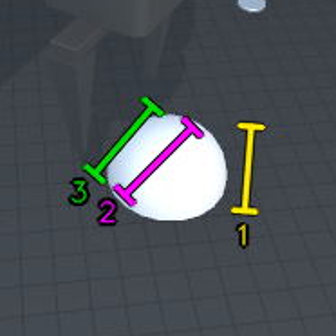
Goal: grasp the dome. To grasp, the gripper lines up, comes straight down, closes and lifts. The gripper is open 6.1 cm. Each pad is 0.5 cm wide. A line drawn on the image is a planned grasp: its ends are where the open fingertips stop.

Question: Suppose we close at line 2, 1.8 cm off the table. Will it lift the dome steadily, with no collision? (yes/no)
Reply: no
